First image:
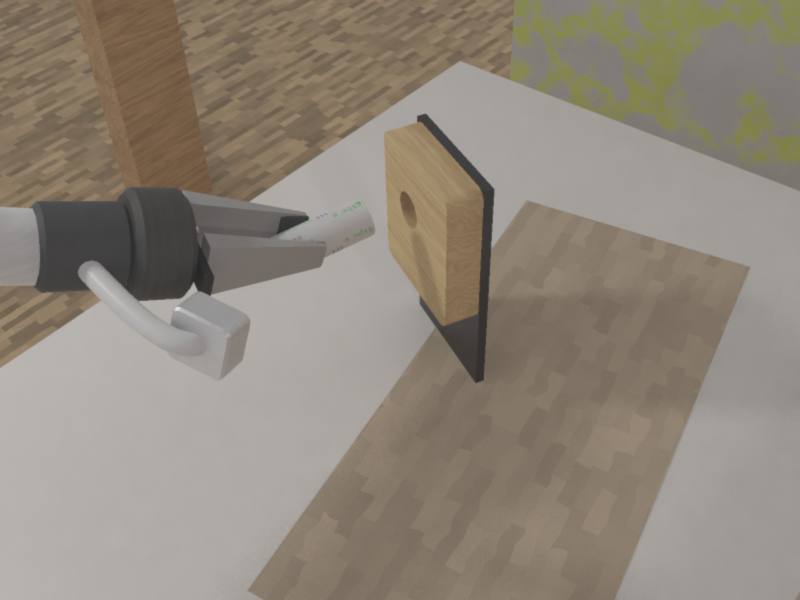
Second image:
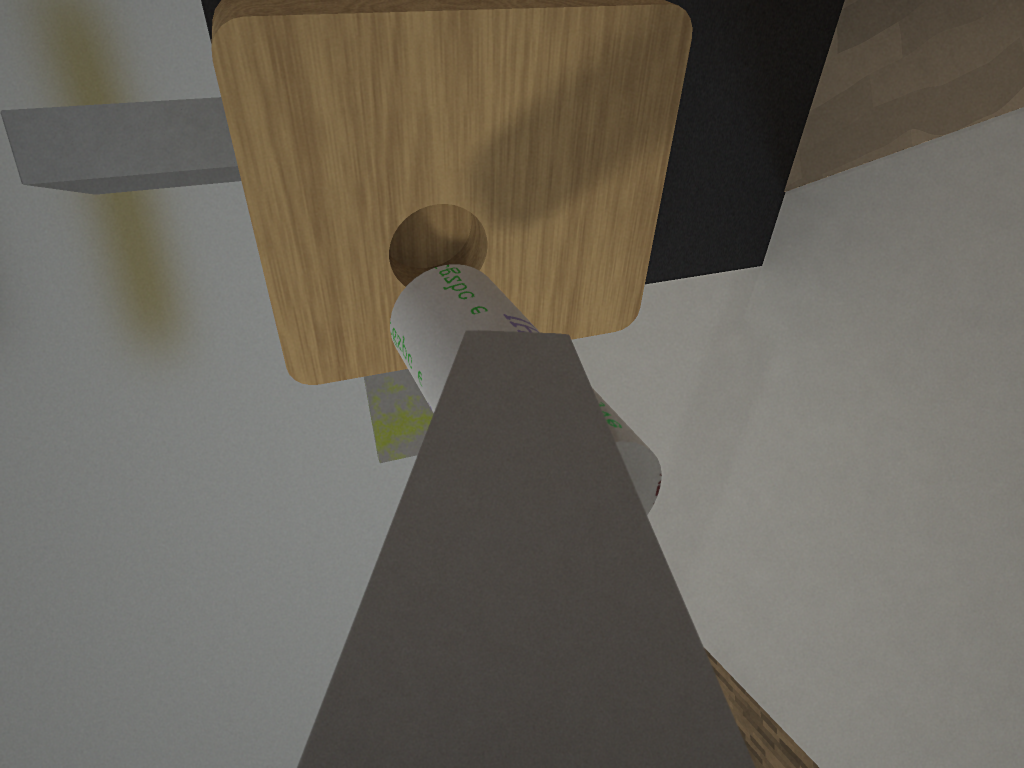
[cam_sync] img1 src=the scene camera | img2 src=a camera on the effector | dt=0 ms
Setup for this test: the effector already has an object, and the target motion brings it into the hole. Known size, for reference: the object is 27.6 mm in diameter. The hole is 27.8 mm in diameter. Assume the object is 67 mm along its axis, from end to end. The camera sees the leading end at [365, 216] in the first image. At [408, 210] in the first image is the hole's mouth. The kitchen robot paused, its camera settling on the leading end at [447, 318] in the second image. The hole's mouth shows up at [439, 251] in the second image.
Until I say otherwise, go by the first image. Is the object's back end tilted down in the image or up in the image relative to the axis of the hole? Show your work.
Leading end at [365, 216]
30 mm back along its center line: [327, 234]
If it were straight, that would be at [325, 229]
The difference has a component of 5.5 px down in the image
At about 1.47 px/mm, that's 5.5 / 1.47 = 3.7 mm
Its back end leans asin(3.7 / 30) = 7° that way, so its leading end points up in the image
Final answer: down
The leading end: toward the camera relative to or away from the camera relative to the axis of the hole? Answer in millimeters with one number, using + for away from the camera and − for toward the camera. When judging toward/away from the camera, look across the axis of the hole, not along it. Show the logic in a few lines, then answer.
The first image: leading end at [365, 216], hole at [408, 210]
The second image: leading end at [447, 318], hole at [439, 251]
Let g be the gap along the axis, d the offset away from the first image's camera, and s the offset downward in the first image
s ≈ -4.5 mm
In the first image it looks 29.6 mm out along the axis: 0.95 g + 0.33 d = 29.6
In the second image it looks 14.5 mm out along the axis: 0.52 g + 0.81 d - 0.27 s = 14.5
Solving: g = 32.8 mm, d = -4.6 mm
Final answer: -4.6
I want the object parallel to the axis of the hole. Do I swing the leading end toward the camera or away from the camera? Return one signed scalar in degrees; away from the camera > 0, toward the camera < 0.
0
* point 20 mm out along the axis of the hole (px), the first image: [382, 218]
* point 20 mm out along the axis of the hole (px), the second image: [458, 288]
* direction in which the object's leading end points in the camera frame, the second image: [-0.42, -0.54, 0.73]
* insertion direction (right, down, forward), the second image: [-0.32, -0.62, 0.72]
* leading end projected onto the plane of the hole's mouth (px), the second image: [416, 253]
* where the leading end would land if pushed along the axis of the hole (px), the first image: [408, 203]
